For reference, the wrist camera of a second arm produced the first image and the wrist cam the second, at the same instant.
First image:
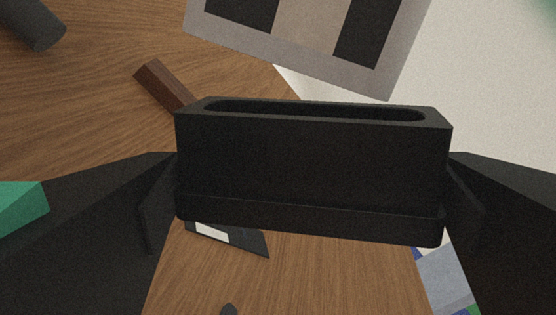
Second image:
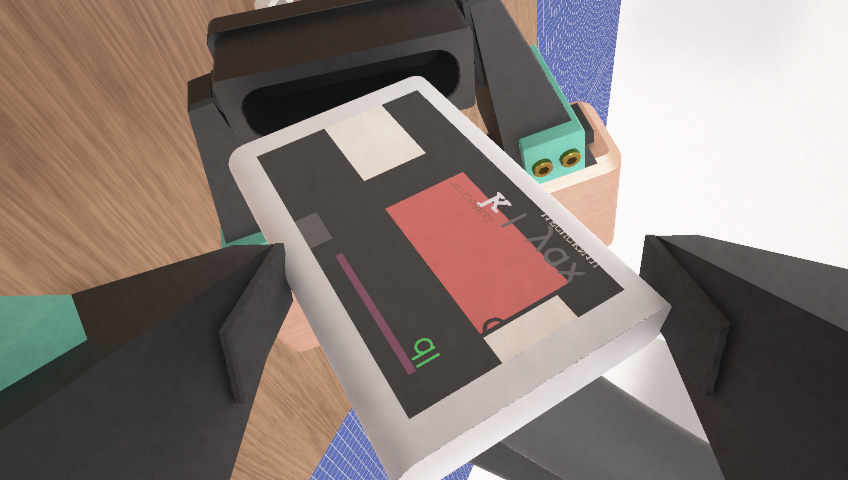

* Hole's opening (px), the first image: (309, 109)
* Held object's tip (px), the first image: (284, 63)
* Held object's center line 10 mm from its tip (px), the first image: (299, 14)
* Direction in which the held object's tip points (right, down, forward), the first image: [-0.29, 0.88, 0.38]
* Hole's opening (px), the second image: (354, 95)
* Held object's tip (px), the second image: (335, 130)
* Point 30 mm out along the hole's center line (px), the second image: (377, 188)
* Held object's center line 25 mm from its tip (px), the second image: (391, 201)
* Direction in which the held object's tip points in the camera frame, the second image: [-0.51, -0.63, 0.59]
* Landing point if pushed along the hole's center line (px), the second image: (330, 104)
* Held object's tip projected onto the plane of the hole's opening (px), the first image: (284, 108)
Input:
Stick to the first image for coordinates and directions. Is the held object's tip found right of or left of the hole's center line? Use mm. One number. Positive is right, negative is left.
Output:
-5.4
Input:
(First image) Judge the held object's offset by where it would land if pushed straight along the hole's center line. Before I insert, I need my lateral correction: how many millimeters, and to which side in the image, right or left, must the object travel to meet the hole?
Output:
5.4 mm, right
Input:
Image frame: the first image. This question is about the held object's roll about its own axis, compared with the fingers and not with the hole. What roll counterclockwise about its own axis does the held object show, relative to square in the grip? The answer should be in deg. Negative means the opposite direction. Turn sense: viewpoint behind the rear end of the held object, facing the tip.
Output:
4
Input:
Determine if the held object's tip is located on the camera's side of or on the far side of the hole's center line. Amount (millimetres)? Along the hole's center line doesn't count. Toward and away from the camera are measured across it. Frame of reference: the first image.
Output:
0.1 mm to the far side
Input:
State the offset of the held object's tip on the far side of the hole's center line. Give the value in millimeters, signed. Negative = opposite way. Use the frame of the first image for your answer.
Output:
0.1
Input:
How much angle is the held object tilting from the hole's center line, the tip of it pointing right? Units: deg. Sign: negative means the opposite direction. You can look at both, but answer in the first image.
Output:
-17
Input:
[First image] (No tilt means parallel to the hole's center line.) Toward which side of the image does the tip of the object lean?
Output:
Left
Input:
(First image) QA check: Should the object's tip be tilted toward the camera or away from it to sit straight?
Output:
The tip should be tilted 3° toward the camera.
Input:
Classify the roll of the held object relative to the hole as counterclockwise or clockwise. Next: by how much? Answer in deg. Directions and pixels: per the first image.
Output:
1° clockwise
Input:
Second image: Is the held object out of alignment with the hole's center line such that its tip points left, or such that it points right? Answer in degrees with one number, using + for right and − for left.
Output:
-17
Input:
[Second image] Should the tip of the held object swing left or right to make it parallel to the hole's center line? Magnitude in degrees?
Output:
17° right
